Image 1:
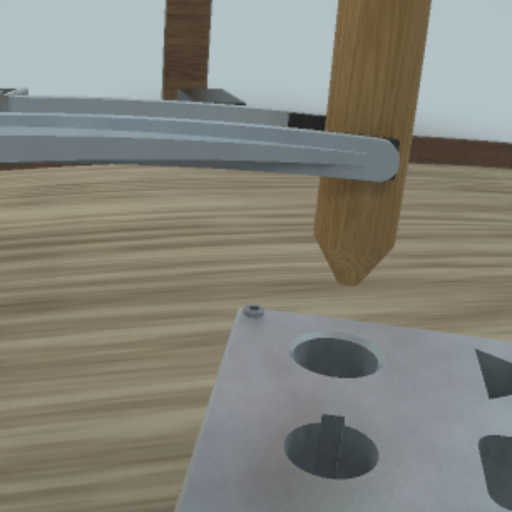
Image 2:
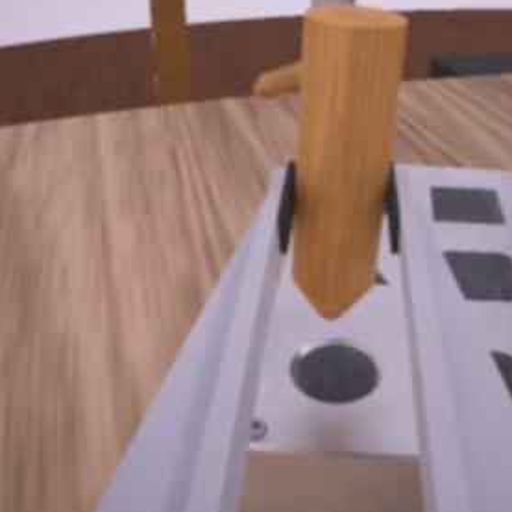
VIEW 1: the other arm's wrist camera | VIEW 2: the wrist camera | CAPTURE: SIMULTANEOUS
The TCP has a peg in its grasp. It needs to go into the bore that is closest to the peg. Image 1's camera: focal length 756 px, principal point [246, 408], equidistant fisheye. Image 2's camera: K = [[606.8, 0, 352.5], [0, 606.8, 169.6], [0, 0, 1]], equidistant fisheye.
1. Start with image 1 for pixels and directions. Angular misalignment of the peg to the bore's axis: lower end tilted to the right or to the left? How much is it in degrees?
0°
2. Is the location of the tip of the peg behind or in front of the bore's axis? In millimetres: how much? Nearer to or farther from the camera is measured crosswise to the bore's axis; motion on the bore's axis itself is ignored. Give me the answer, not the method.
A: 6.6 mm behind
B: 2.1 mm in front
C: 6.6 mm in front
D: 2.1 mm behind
D
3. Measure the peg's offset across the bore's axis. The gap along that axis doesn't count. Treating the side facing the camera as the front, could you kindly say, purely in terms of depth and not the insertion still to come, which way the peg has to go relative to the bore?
Toward the front
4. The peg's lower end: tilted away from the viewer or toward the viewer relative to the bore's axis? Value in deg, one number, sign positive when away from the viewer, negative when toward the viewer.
3
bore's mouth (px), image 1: [336, 353]
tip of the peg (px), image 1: [348, 280]
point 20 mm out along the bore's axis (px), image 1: [345, 290]
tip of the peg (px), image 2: [330, 312]
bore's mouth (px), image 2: [336, 369]
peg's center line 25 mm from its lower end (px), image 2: [336, 238]
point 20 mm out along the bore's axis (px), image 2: [337, 319]
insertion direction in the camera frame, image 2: [-0.03, 0.89, 0.45]
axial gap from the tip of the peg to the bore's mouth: 22.1 mm
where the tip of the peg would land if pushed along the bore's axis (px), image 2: [329, 367]
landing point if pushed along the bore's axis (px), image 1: [338, 350]
